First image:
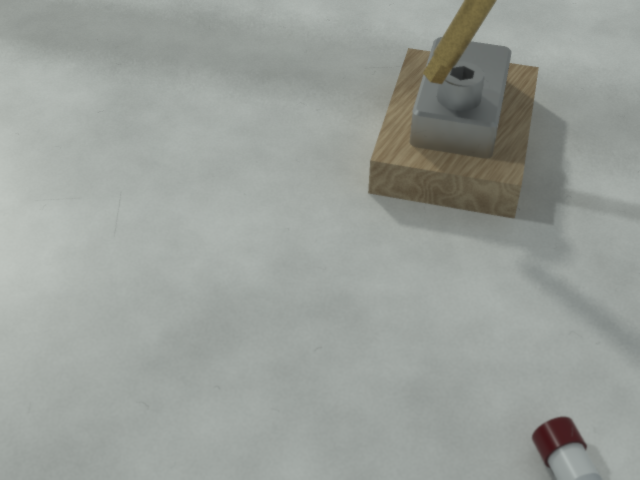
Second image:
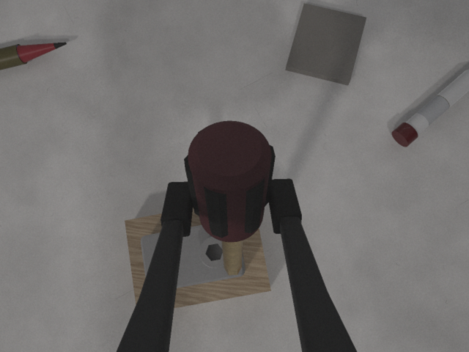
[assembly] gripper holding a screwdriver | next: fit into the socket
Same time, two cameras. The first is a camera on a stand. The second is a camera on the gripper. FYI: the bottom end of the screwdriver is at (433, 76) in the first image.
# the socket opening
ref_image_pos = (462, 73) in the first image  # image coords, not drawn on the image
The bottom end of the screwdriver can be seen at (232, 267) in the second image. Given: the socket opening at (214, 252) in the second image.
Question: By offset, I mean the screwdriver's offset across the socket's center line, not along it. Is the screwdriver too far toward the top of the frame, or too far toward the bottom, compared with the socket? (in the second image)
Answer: Too far toward the bottom
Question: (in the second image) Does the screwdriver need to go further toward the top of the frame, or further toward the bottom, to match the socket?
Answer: Further toward the top
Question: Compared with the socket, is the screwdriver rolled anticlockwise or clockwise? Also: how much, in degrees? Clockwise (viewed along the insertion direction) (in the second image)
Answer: Clockwise, 7.9°
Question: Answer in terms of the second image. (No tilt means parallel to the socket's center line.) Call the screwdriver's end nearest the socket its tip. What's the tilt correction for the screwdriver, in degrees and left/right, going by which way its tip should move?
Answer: 3.0° right
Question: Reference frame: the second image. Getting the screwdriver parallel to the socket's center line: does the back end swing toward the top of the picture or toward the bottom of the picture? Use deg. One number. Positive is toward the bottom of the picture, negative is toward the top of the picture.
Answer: +21.1
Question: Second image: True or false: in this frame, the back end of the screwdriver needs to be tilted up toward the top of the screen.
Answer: False
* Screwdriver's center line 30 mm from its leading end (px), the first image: (469, 17)
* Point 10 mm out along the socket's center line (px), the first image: (465, 50)
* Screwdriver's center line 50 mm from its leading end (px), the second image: (231, 231)
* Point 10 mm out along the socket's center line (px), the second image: (212, 252)
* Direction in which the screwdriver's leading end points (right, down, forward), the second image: [0.01, 0.51, 0.86]
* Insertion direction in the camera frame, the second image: [0.06, 0.16, 0.98]
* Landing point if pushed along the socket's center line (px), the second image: (233, 267)
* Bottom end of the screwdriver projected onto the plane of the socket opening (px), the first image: (433, 81)
